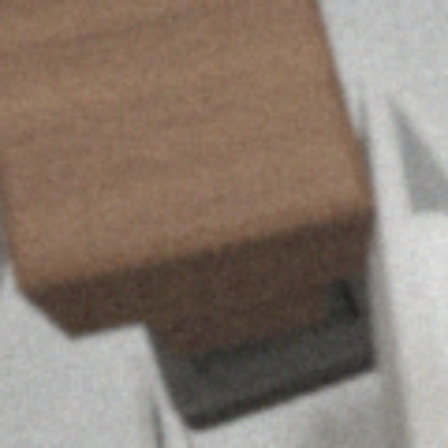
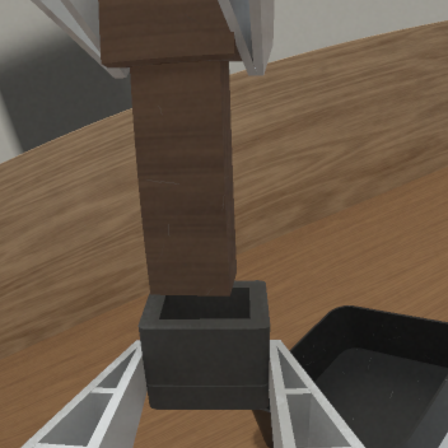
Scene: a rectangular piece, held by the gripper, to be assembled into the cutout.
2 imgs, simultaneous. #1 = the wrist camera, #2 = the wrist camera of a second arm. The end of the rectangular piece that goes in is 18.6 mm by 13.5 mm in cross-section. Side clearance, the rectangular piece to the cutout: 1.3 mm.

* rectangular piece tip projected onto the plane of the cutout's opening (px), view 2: [196, 302]
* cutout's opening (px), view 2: [206, 302]
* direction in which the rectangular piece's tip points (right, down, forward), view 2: [0.02, 0.92, 0.40]
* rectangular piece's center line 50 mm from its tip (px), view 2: [181, 67]
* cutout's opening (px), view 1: [257, 287]
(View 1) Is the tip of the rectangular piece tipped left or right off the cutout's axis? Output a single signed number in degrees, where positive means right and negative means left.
2
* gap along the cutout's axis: 5.4 mm
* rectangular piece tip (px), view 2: [195, 283]
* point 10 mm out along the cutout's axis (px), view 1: [255, 270]
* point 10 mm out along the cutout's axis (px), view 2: [204, 265]
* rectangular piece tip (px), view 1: [236, 286]
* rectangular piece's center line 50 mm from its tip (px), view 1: [190, 169]
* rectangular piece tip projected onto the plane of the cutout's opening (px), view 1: [238, 294]
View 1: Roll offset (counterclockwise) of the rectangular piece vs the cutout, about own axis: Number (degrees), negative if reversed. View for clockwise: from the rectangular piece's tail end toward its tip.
-6
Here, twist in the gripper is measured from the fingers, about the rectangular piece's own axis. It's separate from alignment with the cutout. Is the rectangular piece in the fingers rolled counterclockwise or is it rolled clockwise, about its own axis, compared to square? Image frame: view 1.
counterclockwise
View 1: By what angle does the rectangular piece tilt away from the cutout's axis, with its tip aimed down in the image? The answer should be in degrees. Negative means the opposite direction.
1
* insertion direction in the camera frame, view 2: [-0.01, 0.91, 0.42]
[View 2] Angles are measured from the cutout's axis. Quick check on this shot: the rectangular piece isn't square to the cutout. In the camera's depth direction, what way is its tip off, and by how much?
Toward the camera, 2°
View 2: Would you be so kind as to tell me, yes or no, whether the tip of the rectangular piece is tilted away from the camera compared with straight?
No
